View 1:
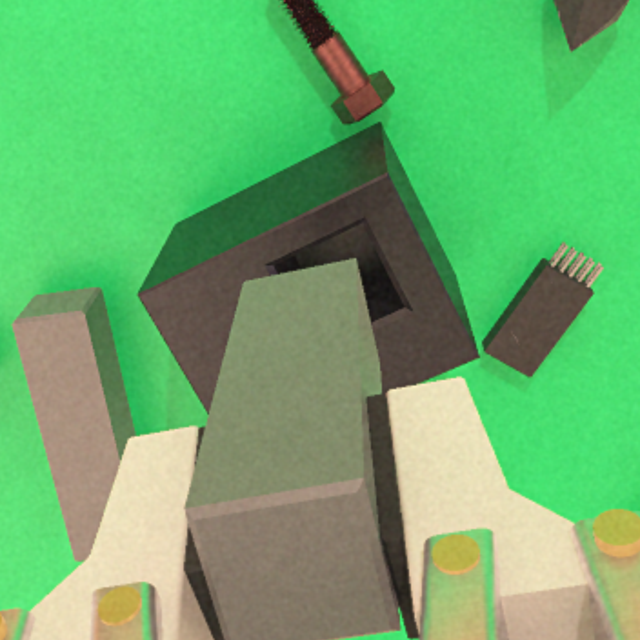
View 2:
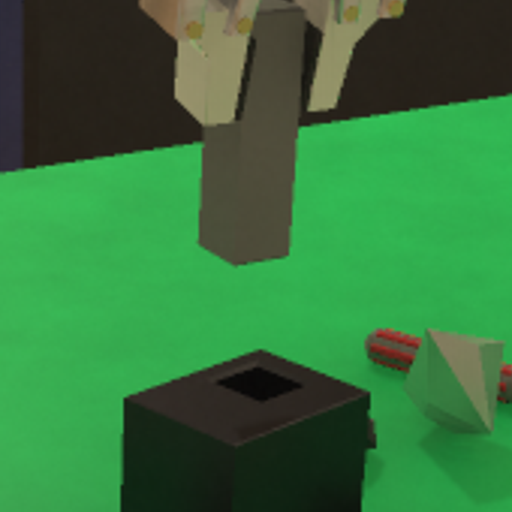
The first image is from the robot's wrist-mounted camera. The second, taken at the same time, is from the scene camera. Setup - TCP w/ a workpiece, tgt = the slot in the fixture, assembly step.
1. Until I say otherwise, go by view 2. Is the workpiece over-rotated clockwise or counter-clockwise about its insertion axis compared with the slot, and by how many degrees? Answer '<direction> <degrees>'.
clockwise 14
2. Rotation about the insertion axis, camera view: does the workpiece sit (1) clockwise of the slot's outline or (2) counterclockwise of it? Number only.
1
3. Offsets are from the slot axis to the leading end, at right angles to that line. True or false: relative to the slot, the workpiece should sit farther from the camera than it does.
False
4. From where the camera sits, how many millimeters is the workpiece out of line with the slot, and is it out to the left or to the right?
7 mm, to the left
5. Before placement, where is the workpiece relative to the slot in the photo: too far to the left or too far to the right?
It's too far to the left.
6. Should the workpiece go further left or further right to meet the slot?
right
